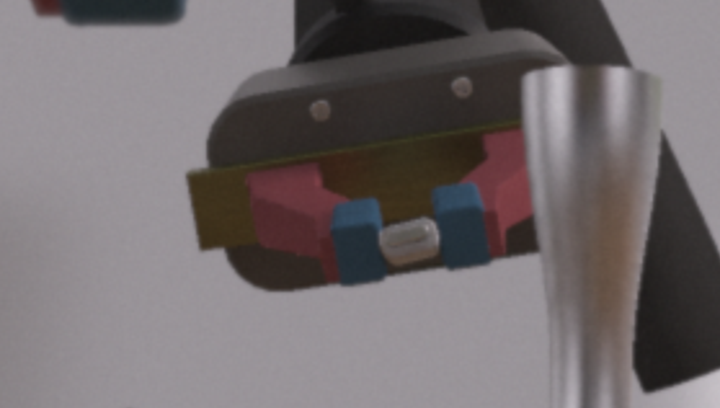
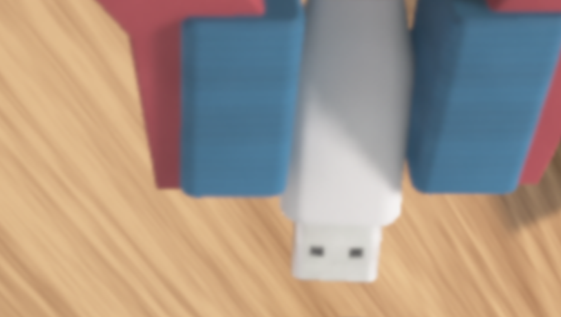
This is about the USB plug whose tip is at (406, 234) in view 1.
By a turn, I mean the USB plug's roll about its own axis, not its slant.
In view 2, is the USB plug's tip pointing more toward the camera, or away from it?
Away
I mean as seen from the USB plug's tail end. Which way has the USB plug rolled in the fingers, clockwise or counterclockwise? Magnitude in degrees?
4.9° clockwise
